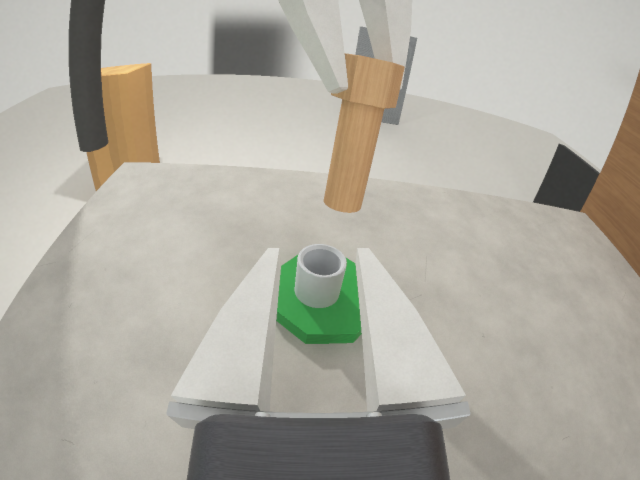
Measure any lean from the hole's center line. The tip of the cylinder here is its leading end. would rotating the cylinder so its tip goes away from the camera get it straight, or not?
yes

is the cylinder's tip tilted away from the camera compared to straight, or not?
no

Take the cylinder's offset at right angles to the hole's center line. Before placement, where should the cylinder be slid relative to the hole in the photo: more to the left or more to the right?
It should be slid more to the left.

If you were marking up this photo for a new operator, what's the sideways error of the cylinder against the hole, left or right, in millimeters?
Right, 6.5 mm

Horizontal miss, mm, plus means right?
6.5 mm

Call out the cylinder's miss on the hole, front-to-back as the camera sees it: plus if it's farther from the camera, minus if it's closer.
+24.2 mm

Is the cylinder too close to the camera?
No.
